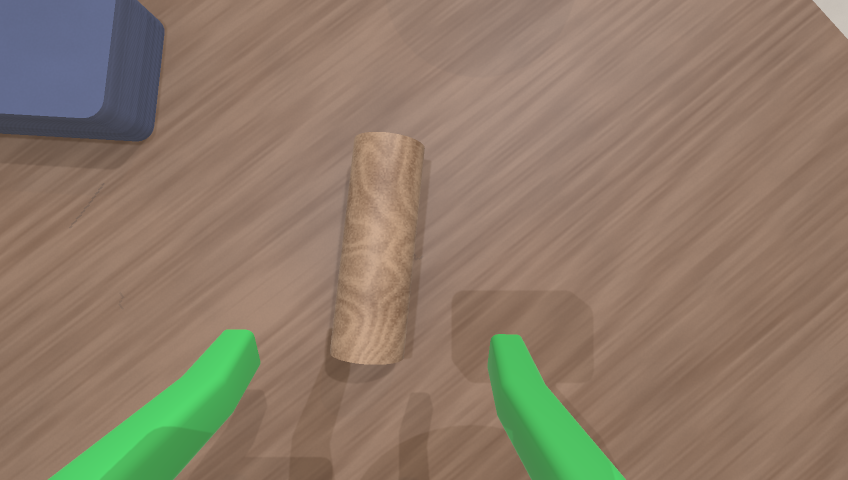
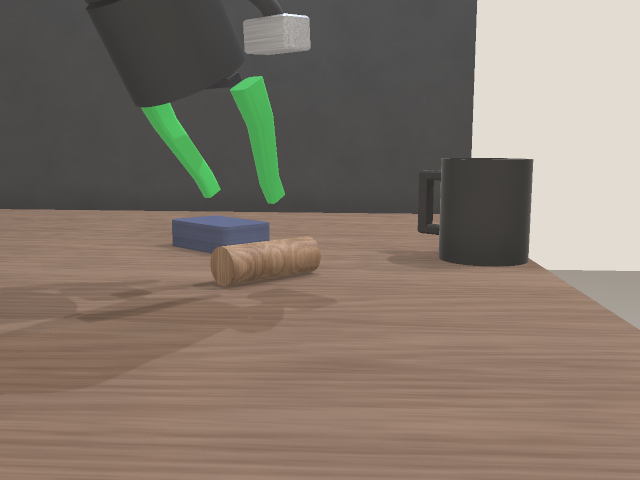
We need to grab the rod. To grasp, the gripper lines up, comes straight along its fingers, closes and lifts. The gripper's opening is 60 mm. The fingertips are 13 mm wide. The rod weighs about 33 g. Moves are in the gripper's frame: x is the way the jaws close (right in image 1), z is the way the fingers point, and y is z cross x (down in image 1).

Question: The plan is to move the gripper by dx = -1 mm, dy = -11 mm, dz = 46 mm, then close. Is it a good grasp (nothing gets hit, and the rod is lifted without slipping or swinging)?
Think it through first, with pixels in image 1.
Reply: Open fingertips: (302, 235) and (469, 238)
Their height above the table: 30 mm
Way in: clear.
The fingers overlap it by 2 mm from their tips.
They meet a corner or a slope.
That's too steep for friction to hold.
Answer: No.
